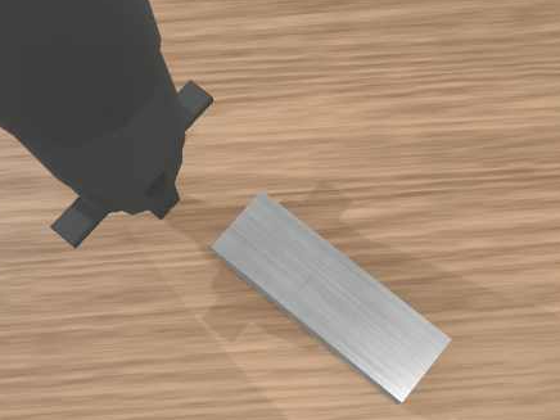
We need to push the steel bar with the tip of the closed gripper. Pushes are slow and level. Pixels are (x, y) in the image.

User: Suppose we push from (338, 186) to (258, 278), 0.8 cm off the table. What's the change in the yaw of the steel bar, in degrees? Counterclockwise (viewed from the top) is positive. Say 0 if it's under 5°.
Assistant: 34
